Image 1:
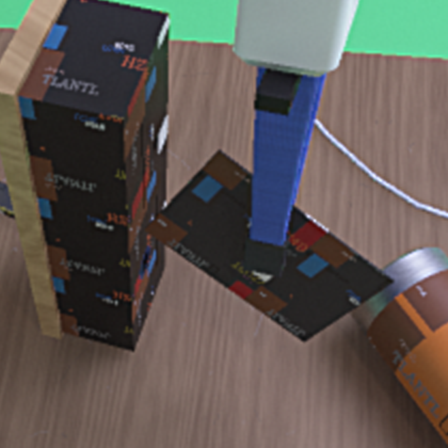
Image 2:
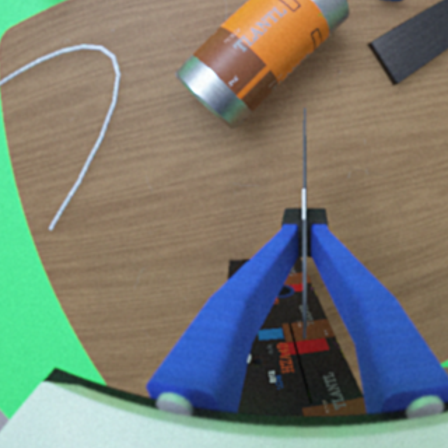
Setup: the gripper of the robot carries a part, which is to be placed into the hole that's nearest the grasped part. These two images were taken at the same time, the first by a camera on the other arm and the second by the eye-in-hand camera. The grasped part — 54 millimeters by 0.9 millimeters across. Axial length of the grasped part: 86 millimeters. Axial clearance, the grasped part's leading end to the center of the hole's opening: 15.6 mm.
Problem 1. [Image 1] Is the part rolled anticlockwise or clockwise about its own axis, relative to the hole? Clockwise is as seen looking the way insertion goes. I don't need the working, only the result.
Clockwise
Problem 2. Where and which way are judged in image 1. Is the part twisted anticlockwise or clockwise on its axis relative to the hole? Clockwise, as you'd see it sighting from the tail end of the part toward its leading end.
Clockwise
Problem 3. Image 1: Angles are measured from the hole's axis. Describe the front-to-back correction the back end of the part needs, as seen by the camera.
Leaning toward the camera
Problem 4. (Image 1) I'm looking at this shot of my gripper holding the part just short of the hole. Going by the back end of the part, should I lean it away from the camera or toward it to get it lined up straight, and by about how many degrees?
Toward the camera, 20°
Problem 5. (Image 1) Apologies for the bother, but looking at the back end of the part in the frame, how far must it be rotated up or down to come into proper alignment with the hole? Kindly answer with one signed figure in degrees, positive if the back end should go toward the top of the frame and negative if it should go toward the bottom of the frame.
+22°
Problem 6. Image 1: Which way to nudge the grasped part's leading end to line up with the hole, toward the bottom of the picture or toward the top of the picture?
Up
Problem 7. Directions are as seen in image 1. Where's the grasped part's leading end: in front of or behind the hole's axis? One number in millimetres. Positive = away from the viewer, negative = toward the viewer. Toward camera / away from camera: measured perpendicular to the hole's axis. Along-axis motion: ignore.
-0.8
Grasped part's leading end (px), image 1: [179, 191]
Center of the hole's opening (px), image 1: [143, 173]
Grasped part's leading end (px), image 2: [305, 327]
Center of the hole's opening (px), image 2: [298, 357]
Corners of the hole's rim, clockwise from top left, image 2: [288, 324], [291, 324], [312, 401], [309, 401]
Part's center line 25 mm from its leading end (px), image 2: [305, 269]
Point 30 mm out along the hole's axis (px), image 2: [297, 302]
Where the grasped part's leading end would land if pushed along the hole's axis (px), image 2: [305, 354]
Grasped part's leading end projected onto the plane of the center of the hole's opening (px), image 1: [140, 182]
